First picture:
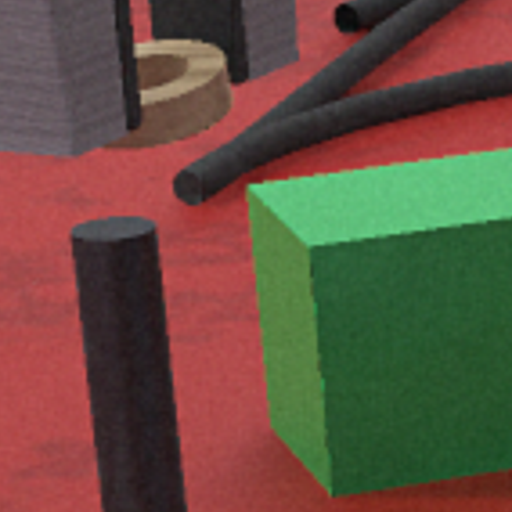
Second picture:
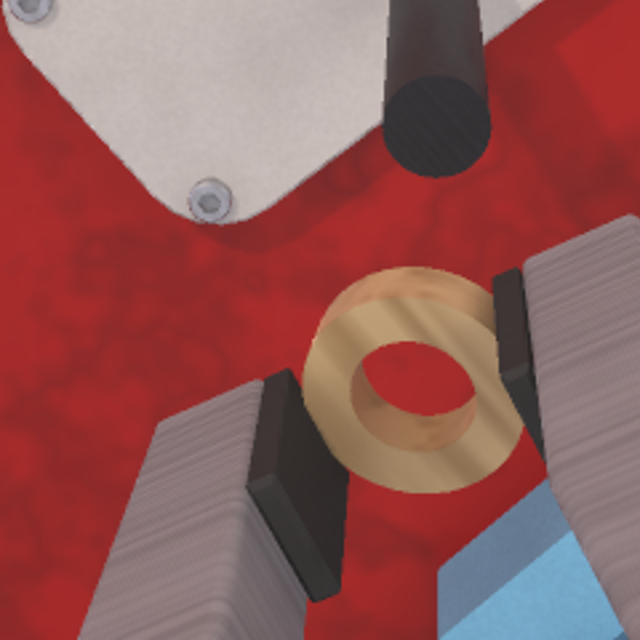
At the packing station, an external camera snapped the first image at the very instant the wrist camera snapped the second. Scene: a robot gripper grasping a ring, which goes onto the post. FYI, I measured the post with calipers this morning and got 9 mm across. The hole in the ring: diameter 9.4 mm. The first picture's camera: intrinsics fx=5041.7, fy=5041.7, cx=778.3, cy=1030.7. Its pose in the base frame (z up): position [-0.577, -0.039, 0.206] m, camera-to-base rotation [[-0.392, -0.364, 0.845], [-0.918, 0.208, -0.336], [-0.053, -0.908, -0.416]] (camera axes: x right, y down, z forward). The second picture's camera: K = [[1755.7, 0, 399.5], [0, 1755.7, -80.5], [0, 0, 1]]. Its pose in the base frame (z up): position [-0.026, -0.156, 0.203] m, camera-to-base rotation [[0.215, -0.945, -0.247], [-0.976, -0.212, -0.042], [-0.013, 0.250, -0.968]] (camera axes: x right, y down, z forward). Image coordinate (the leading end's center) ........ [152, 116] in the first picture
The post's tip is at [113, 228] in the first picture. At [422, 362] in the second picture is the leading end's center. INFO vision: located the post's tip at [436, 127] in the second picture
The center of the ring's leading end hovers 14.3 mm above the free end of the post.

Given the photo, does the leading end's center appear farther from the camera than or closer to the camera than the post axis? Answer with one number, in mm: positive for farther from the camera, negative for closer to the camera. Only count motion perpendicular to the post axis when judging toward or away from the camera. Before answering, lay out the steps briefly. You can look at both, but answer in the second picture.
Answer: The second picture: leading end at [422, 362], post at [436, 127]
The first picture: leading end at [152, 116], post at [113, 228]
Let g be the gap along the axis, d the offset away from the second picture's camera, and s the offset to the right in the second picture
s ≈ -1.3 mm
In the second picture it looks 17.7 mm out along the axis: 0.36 g + 0.93 d + 0.01 s = 17.7
In the first picture it looks 10.6 mm out along the axis: 0.97 g - 0.23 d + 0.12 s = 10.6
Solving: g = 14.3 mm, d = 13.5 mm
Final answer: 13.5

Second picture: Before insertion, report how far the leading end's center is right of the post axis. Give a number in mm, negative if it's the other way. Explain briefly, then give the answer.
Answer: Leading end at [422, 362], post at [436, 127]
Gap along the axis ≈ 14.3 mm
Pushed straight on, it lands at [422, 277]
Its miss has a component of 15.4 px left
Scale that way ≈ 12.07 px/mm
Offset = 15.4 / 12.07 = 1.3 mm
Final answer: -1.3

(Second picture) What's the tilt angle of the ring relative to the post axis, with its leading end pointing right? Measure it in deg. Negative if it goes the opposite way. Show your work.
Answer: Leading end at [422, 362]
10 mm back along its center line: [401, 440]
If it were straight, that would be at [422, 432]
The difference has a component of 21.2 px left
At about 14.18 px/mm, that's 21.2 / 14.18 = 1.5 mm
Its back end leans asin(1.5 / 10) = 9° that way, so its leading end points right
Final answer: 9

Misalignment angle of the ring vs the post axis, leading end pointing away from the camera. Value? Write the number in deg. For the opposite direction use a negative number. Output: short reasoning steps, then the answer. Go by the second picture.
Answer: Leading end at [422, 362]
10 mm back along its center line: [401, 440]
If it were straight, that would be at [422, 432]
The difference has a component of 8.7 px farther from the camera
At about 12.69 px/mm, that's 8.7 / 12.69 = 0.7 mm
Its back end leans asin(0.7 / 10) = 4° that way, so its leading end points closer to the camera
Final answer: -4
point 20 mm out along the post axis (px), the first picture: [92, 37]
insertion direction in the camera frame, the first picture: [0.05, 0.91, 0.42]
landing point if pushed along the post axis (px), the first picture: [167, 255]
